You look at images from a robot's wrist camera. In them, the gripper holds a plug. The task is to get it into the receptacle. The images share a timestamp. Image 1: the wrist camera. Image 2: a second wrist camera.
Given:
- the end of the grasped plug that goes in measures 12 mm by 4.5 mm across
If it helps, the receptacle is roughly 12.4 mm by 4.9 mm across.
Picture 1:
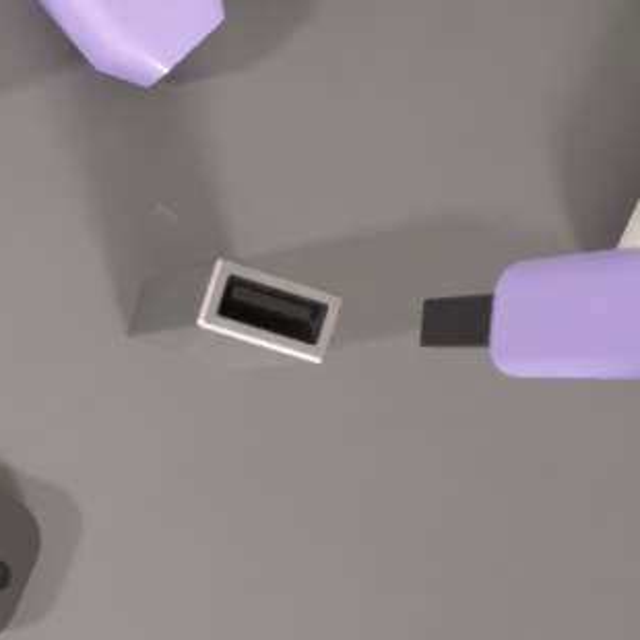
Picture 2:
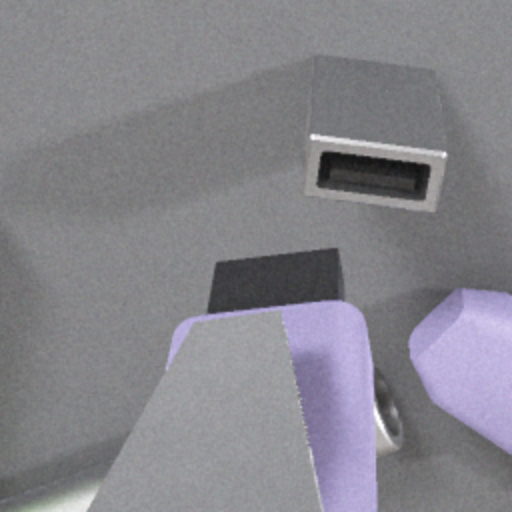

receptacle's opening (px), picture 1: [272, 310]
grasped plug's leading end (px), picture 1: [481, 323]
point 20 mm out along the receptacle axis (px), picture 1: [387, 290]
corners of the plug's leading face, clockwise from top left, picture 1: [421, 298], [545, 299], [540, 347], [417, 347]
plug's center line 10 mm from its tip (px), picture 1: [566, 319]
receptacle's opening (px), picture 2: [373, 176]
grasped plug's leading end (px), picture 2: [280, 273]
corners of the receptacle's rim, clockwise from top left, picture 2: [321, 149], [432, 164], [424, 202], [315, 187]
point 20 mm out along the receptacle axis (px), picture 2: [376, 285]
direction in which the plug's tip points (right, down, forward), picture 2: [0.03, -0.32, 0.95]
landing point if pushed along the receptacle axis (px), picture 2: [290, 161]
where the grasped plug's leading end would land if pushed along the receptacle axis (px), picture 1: [347, 338]

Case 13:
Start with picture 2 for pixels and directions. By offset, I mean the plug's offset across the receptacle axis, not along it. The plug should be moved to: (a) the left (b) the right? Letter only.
b

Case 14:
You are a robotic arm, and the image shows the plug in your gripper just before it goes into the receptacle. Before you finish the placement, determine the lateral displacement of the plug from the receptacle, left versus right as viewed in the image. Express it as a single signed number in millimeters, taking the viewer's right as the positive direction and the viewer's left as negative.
-9 mm

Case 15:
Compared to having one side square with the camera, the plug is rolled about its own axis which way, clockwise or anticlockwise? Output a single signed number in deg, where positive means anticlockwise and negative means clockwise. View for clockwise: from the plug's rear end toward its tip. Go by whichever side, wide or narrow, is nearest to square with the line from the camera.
+13.7

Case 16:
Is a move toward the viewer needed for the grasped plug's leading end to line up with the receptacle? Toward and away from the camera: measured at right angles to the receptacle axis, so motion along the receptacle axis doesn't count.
no

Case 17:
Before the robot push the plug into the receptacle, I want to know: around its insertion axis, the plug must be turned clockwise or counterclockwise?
Clockwise

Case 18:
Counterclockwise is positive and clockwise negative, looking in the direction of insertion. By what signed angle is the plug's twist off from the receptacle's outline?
+16.2°
